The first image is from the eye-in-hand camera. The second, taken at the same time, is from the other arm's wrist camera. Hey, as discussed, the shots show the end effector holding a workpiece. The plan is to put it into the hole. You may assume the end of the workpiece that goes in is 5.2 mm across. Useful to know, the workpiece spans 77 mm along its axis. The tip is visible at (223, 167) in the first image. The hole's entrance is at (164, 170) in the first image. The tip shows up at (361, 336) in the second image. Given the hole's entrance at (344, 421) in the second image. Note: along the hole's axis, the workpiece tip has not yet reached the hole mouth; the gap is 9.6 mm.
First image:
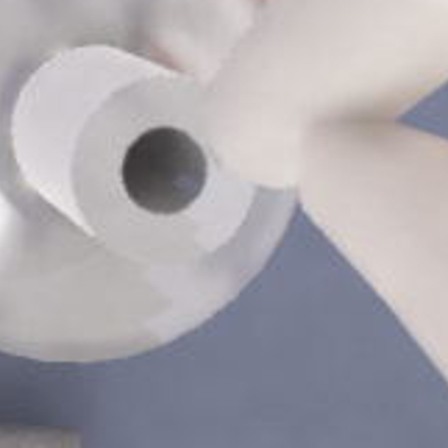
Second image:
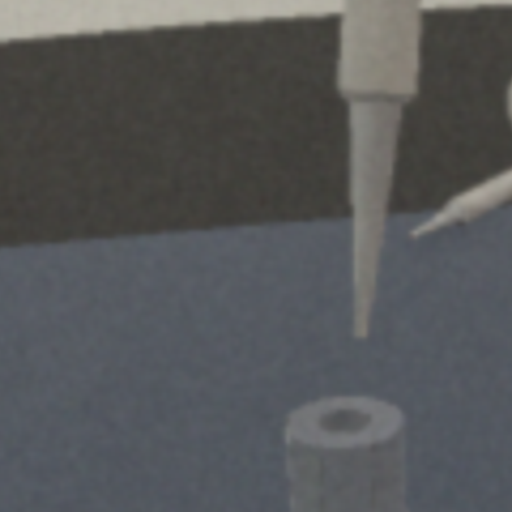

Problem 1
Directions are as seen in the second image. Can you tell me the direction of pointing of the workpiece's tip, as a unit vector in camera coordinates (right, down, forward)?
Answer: [-0.06, 0.99, 0.15]
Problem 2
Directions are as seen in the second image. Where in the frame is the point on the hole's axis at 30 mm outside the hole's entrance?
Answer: (331, 138)
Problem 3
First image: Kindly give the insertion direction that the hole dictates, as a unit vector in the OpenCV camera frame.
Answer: [-0.16, 0.03, 0.99]
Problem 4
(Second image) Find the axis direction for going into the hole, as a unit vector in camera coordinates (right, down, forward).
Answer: [0.04, 0.92, 0.39]
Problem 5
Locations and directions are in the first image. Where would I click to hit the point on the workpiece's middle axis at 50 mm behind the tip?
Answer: (358, 32)
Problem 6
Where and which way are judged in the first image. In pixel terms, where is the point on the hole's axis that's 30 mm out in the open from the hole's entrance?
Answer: (285, 241)
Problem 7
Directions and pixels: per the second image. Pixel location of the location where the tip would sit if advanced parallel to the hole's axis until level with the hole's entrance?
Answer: (365, 421)
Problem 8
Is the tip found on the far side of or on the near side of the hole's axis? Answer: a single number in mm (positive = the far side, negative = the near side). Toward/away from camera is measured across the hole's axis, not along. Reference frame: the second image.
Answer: -0.3
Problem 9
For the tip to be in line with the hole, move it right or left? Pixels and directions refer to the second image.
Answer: left
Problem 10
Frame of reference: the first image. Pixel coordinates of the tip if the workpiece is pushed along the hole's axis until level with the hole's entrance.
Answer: (188, 148)
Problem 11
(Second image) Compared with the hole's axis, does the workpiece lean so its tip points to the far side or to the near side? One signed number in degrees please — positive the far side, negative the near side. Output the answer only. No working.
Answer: -14
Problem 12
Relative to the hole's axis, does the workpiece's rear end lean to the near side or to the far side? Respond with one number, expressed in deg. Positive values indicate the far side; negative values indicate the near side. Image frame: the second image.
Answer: 14
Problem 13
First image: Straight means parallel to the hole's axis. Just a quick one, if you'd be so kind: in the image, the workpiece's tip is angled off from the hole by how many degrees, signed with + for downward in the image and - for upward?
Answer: +14°
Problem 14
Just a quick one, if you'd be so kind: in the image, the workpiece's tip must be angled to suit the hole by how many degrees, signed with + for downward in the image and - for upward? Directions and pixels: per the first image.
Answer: -14°
